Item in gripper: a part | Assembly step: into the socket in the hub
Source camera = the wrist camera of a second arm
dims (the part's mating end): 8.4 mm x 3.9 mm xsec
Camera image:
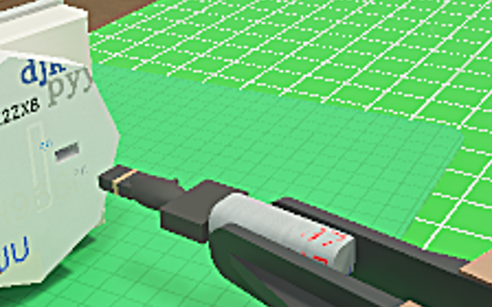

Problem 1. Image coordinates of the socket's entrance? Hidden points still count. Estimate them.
(67, 153)

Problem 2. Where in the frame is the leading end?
(108, 175)

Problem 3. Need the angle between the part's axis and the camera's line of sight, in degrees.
47.7

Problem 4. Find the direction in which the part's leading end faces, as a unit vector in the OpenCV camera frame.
[-0.72, -0.27, 0.64]

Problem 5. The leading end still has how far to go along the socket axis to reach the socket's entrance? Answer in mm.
22.3 mm

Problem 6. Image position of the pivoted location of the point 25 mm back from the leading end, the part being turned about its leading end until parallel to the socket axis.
(173, 206)

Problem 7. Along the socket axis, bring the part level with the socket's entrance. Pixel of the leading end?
(57, 152)

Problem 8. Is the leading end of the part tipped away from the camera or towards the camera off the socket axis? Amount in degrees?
0.5° towards

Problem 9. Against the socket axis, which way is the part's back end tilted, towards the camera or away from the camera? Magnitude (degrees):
0.5° away

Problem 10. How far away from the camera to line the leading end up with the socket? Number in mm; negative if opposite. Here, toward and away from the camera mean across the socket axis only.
3.6

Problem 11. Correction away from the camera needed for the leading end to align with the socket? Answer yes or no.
Yes

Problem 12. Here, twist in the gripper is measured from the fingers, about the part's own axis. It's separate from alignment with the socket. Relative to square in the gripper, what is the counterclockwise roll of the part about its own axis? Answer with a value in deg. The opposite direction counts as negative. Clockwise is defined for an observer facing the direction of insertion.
2.1
